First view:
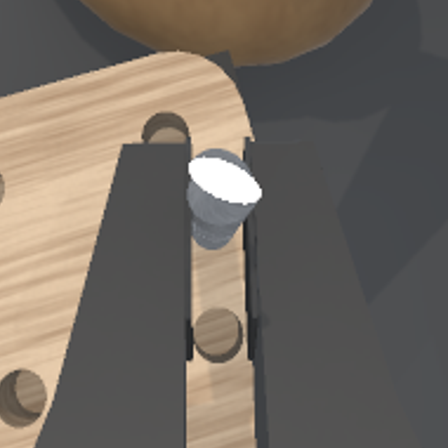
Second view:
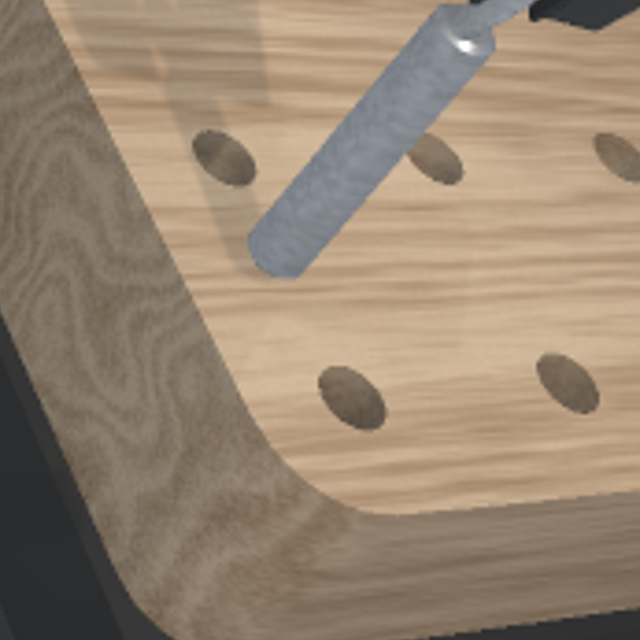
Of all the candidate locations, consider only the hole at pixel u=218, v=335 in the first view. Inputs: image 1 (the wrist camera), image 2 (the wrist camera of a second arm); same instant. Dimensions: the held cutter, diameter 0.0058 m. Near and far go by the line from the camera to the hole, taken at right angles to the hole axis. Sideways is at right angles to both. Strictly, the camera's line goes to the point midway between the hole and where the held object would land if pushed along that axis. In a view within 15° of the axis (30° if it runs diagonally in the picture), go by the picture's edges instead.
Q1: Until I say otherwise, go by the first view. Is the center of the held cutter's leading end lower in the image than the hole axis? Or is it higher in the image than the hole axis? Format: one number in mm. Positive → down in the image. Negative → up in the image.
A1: -13.3
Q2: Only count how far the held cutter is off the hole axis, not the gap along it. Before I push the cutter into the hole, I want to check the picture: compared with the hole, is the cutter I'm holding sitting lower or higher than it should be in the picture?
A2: higher
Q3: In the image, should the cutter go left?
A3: No
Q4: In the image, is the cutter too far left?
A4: Yes
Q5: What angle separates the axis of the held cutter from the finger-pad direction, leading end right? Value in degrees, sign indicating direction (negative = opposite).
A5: 0
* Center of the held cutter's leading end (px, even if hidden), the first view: (212, 227)
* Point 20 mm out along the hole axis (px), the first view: (221, 342)
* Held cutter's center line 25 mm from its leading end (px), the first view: (215, 216)
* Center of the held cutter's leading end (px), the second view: (272, 257)
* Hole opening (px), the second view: (224, 158)
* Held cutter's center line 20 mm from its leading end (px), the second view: (393, 113)
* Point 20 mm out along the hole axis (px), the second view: (337, 15)
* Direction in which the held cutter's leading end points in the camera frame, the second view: [-0.41, 0.67, 0.62]
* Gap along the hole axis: 2.2 mm
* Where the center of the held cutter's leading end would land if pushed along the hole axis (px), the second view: (259, 271)
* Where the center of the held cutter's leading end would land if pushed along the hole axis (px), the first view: (212, 228)
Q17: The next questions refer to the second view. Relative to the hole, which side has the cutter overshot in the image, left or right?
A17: Right
